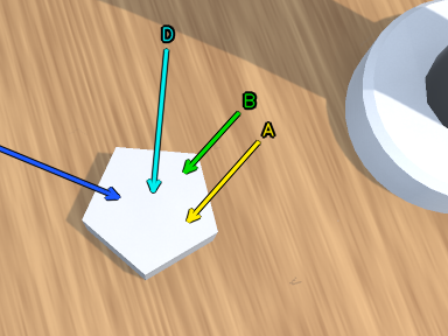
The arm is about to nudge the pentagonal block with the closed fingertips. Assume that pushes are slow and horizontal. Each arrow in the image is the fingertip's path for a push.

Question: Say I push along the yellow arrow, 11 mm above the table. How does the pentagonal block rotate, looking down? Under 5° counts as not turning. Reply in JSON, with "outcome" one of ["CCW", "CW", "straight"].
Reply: {"outcome": "CW"}
